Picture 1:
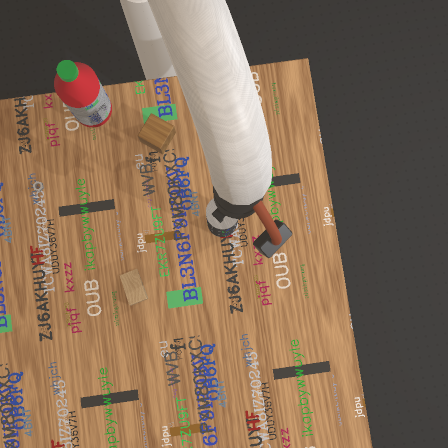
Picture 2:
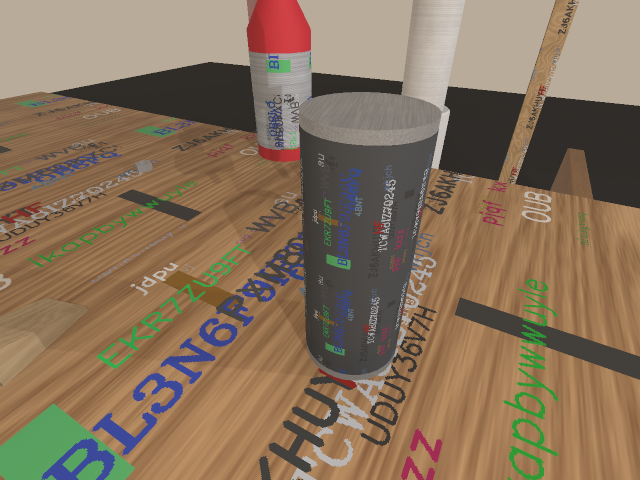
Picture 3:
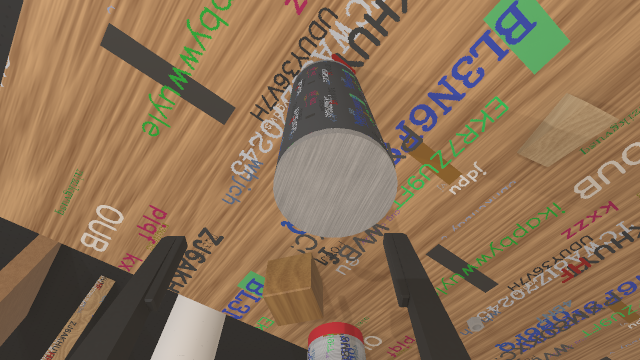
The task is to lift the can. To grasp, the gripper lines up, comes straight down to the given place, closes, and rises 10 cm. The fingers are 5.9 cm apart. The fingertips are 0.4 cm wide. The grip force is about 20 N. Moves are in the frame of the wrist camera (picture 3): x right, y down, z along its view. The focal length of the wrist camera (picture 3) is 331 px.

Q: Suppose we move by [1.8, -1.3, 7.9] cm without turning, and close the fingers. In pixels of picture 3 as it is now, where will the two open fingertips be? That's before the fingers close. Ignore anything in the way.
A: [279, 189] and [388, 188]

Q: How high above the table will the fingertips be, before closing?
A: 10.2 cm

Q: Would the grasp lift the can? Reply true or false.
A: false

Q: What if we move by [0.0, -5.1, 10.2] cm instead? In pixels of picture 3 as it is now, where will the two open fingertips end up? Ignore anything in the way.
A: [254, 126] and [351, 125]

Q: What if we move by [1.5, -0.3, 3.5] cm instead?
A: [258, 216] and [403, 214]

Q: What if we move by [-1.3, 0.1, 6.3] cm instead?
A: [212, 218] and [332, 216]
